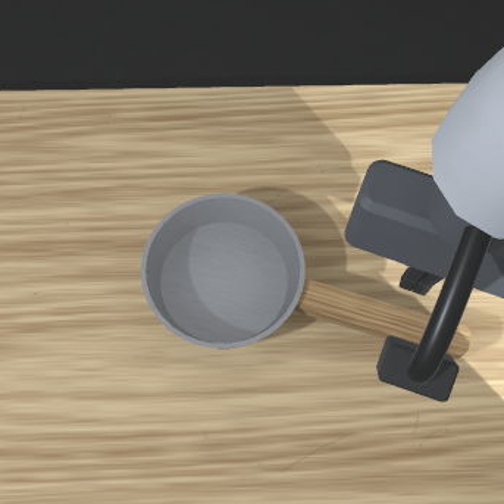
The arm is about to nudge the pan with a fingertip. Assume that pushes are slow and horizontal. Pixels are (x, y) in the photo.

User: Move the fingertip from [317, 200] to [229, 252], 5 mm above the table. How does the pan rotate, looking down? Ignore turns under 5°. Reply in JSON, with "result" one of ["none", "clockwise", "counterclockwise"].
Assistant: {"result": "counterclockwise"}
